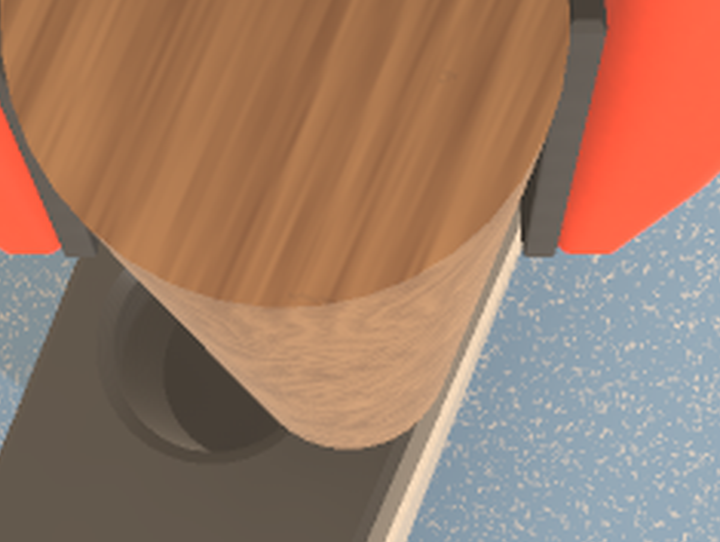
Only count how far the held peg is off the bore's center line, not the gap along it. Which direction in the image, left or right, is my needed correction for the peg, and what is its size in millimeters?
Left, 21.1 mm
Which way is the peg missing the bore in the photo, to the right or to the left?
It's missing it to the right.
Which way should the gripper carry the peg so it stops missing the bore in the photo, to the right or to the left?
It should carry it to the left.
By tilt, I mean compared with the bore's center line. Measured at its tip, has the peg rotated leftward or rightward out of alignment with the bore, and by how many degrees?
Leftward, 5°
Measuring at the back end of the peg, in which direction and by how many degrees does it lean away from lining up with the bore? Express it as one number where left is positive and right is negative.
-5°
